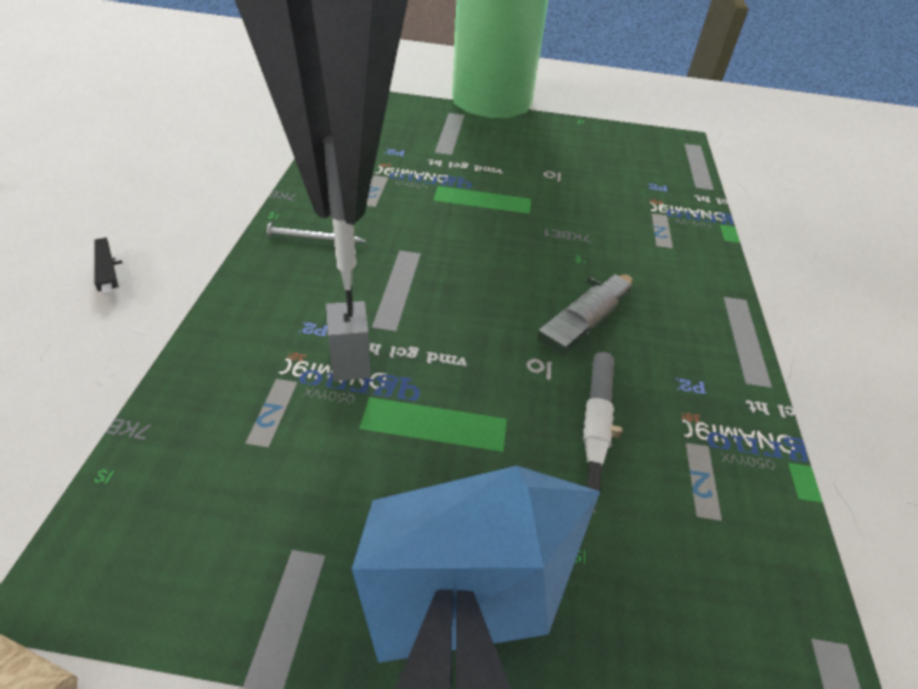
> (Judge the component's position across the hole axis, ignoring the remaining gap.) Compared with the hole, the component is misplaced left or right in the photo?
Right
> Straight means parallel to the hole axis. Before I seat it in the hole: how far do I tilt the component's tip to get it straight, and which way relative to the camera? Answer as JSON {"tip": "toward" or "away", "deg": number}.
{"tip": "away", "deg": 6.8}
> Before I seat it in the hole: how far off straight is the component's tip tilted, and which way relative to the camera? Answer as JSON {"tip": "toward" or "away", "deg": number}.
{"tip": "toward", "deg": 6.8}
